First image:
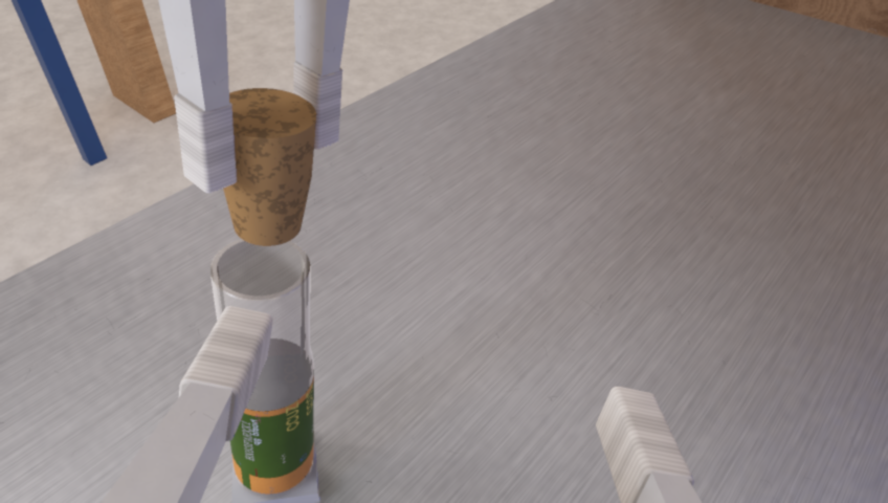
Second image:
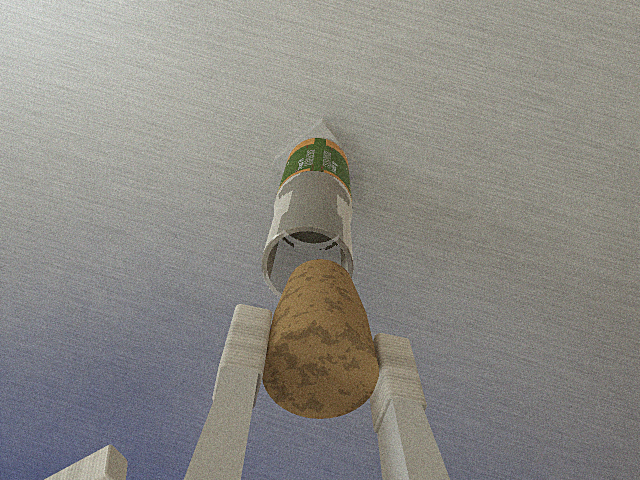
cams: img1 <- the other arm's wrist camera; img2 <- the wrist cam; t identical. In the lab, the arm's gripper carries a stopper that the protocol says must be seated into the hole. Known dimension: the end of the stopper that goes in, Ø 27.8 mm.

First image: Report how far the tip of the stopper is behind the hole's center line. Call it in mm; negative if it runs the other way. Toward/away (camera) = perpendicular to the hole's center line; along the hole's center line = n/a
4
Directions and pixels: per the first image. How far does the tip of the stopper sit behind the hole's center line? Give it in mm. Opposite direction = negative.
4
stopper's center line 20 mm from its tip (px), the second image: (320, 323)
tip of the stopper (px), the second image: (320, 288)
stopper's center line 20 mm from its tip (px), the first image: (266, 174)
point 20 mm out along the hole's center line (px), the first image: (258, 220)
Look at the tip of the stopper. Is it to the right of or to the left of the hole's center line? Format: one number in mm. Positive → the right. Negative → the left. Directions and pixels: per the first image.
3
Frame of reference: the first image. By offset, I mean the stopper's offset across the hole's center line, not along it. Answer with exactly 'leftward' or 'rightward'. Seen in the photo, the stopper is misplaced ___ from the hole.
rightward
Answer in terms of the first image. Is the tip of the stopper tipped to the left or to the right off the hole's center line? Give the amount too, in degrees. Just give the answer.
1° left
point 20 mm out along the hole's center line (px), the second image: (304, 297)
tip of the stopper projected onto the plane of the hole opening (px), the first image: (269, 257)
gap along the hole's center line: 14 mm
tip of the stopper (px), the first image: (267, 225)
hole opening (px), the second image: (307, 268)
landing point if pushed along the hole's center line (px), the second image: (321, 267)
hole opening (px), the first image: (261, 265)
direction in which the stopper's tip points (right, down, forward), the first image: [-0.15, 0.76, 0.63]
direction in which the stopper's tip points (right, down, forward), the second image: [0.00, -0.43, 0.90]
